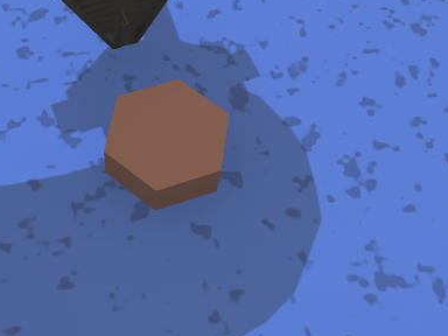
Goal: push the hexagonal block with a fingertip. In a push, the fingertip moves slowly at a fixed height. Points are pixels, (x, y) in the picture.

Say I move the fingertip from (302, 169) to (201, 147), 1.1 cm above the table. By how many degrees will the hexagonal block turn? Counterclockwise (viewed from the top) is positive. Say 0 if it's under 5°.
0

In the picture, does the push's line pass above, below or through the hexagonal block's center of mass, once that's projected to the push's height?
Through it

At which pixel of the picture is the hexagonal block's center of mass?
(166, 143)

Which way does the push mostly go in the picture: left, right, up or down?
left
